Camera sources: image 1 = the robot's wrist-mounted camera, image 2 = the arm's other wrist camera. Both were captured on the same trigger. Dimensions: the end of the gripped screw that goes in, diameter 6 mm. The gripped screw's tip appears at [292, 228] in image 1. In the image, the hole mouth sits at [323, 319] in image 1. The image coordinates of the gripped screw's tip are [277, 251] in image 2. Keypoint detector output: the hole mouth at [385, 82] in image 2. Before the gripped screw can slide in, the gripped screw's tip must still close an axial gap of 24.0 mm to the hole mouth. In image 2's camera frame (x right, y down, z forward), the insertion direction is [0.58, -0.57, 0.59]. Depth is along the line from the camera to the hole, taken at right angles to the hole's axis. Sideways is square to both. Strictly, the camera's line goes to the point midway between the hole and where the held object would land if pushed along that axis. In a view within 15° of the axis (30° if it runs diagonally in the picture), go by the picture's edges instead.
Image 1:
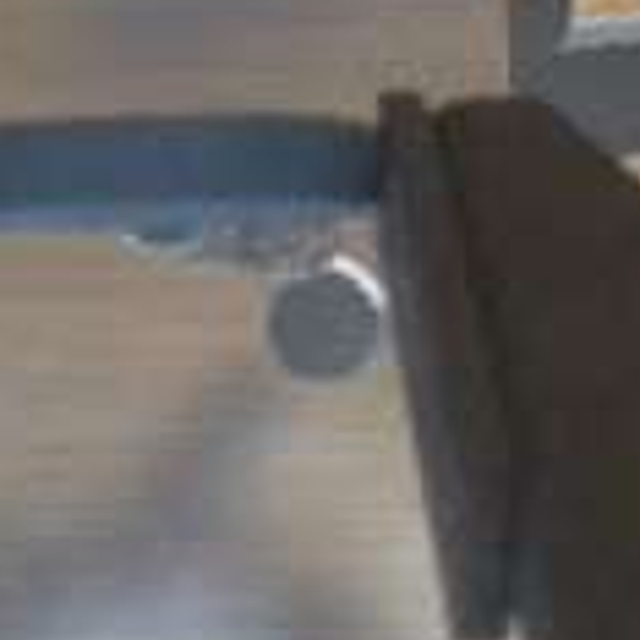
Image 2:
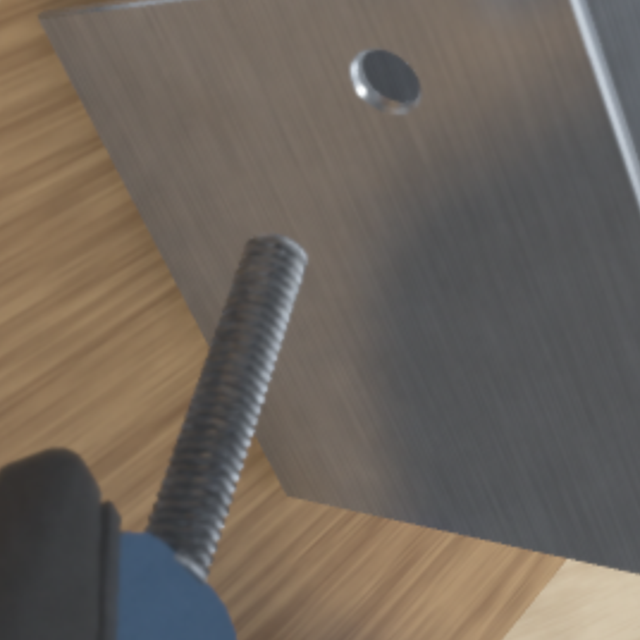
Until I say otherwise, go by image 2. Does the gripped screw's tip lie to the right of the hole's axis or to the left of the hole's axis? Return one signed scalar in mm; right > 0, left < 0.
2.8
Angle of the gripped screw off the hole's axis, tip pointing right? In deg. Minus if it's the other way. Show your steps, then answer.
Tip at [277, 251]
30 mm back along its center line: [176, 551]
If it were straight, that would be at [77, 486]
The difference has a component of 118.1 px right
At about 12.91 px/mm, that's 118.1 / 12.91 = 9.1 mm
Its tail end leans asin(9.1 / 30) = 18° that way, so its tip points left
=> -18
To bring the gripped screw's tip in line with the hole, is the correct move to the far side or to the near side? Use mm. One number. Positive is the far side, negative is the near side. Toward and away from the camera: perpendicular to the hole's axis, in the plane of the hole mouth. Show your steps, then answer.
Image 2: tip at [277, 251], hole at [385, 82]
Image 1: tip at [292, 228], hole at [323, 319]
Let g be the gap along the axis, d the offset away from image 2's camera, and s the offset to the right in image 2
s ≈ 2.8 mm
In image 2 it looks 18.1 mm out along the axis: 0.71 g + 0.7 d - 0.01 s = 18.1
In image 1 it looks -2.9 mm across the axis (right is positive): -0.8 d - 0.6 s = -2.9
Solving: g = 24.0 mm, d = 1.5 mm
=> -1.5
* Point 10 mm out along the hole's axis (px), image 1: [333, 281]
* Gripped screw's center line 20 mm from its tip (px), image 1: [216, 204]
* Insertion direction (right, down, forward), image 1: [0.00, 0.40, 0.91]
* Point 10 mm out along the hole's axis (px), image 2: [337, 137]
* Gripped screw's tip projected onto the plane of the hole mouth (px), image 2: [399, 108]
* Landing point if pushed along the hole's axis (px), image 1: [272, 325]
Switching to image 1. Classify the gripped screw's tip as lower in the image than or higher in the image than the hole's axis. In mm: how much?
0.4 mm lower
